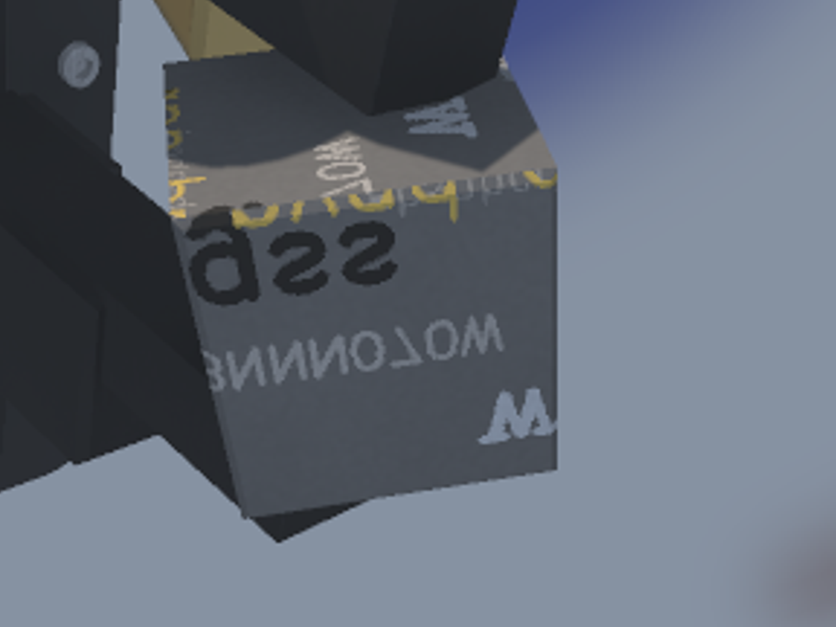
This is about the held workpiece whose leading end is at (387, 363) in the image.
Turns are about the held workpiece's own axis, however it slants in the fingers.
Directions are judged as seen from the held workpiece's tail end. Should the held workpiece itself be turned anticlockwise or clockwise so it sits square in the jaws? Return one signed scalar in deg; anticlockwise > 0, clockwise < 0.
18
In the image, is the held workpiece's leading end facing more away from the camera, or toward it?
Toward
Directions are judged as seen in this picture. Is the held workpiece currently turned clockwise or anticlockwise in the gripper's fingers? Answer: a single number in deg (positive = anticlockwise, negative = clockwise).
18
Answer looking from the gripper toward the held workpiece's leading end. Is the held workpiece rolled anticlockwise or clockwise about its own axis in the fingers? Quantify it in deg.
Clockwise, 18 deg
